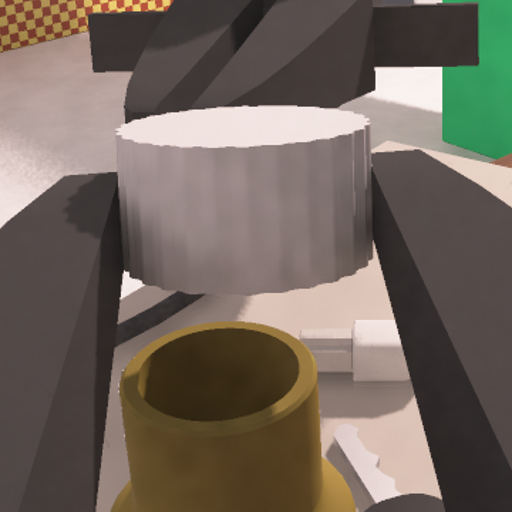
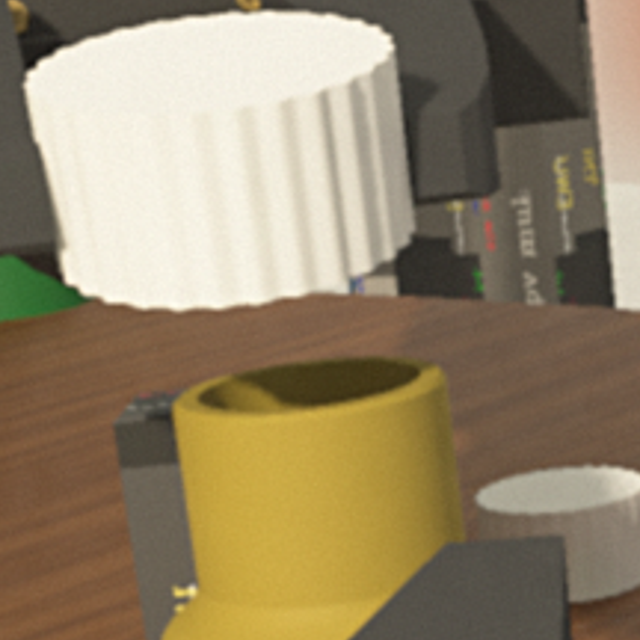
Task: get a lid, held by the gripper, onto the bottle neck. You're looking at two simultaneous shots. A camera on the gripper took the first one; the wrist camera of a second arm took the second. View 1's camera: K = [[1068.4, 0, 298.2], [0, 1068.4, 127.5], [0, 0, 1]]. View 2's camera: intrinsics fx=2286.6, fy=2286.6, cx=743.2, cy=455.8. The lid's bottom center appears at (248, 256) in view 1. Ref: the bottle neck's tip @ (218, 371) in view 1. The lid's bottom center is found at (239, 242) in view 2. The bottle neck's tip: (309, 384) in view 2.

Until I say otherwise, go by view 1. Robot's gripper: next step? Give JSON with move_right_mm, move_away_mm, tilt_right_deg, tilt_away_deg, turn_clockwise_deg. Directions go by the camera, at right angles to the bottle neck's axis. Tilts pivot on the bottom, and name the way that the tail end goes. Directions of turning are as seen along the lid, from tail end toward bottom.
{"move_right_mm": -5.5, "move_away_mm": -3.4, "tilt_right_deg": -2, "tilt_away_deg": -12, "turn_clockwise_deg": 0}
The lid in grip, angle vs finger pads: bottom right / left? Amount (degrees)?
1.8° left
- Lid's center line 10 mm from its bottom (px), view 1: (246, 185)
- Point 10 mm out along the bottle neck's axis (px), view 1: (213, 309)
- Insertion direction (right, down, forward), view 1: [0.05, 0.93, 0.36]
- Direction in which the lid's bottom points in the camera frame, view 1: [0.03, 0.99, 0.16]
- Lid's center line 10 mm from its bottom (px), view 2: (224, 146)
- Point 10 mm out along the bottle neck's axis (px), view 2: (297, 289)
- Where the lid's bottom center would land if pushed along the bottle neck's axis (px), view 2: (260, 398)
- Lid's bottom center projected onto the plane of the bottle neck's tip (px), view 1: (256, 354)
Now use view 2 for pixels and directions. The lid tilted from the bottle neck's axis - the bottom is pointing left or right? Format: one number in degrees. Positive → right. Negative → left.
0.7
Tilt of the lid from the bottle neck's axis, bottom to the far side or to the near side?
Far side
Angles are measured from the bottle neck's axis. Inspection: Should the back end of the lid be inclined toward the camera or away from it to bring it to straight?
The back end should be inclined 11.7° away from the camera.
